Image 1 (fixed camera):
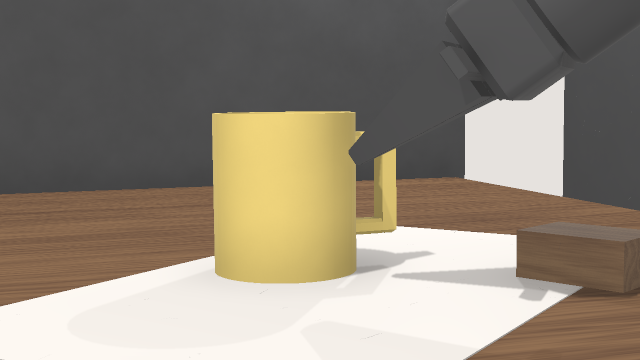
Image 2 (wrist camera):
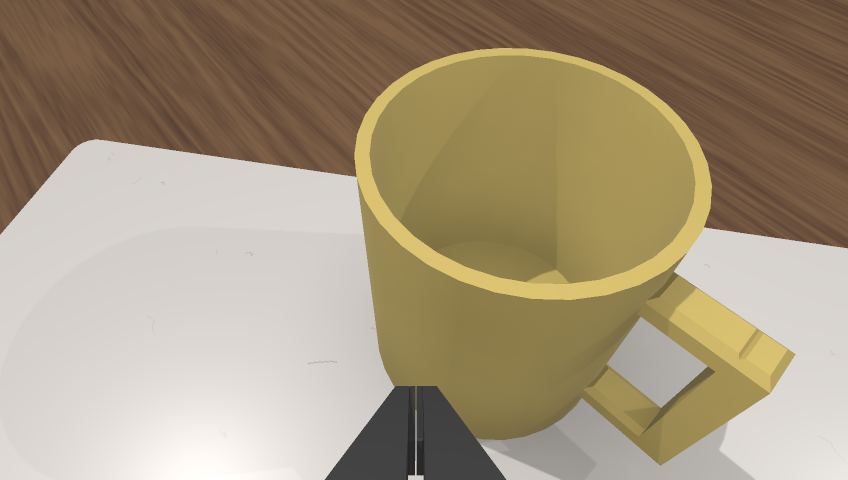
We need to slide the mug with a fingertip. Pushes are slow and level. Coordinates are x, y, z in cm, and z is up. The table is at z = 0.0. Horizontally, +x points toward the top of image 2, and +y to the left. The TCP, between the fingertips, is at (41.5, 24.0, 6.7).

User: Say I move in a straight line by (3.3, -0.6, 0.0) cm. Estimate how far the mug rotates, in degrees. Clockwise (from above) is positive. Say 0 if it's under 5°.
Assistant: 11

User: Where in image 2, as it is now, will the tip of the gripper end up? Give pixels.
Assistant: (442, 269)

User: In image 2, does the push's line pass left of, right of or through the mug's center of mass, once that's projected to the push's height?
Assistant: Left of it
